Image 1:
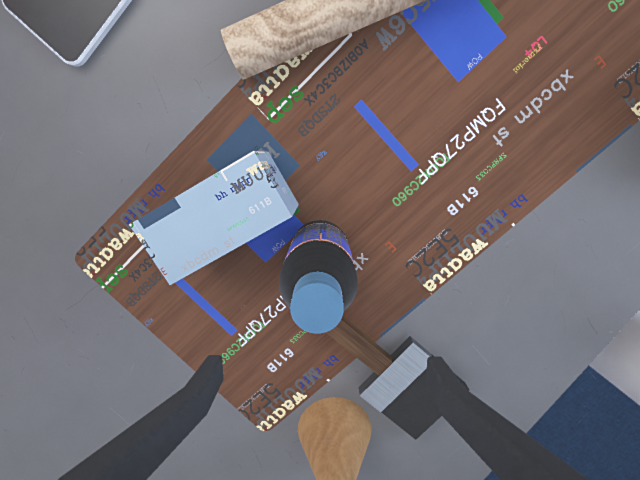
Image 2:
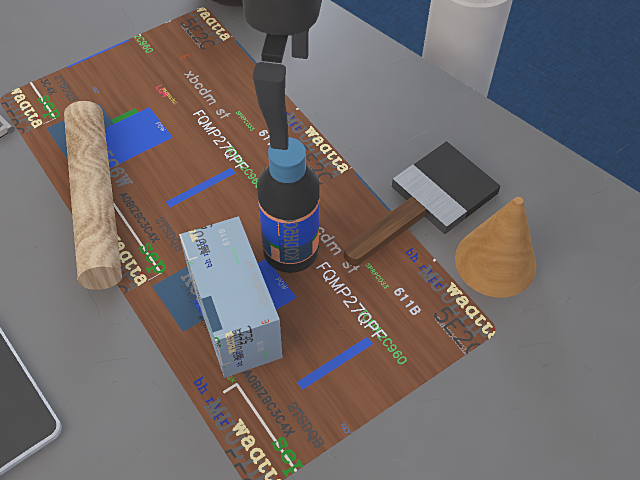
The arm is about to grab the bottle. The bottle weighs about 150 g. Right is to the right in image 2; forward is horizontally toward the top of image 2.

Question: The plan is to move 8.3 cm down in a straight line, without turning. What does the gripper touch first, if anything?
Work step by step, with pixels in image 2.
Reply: Path of the gripper's tip: (290, 98) to (292, 172)
Height above the table: 18.9 cm to 10.6 cm
Nothing is in the way.
Answer: Nothing
